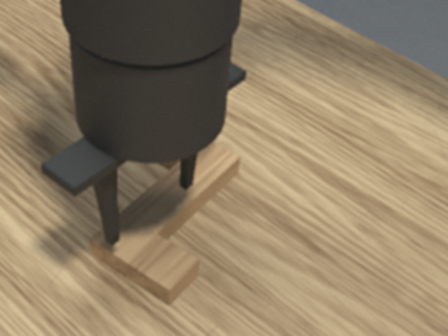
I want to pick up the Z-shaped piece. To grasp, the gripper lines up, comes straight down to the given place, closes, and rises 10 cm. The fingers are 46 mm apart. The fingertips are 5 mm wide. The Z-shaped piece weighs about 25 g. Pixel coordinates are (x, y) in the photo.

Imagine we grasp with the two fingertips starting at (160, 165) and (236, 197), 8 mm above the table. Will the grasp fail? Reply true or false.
false
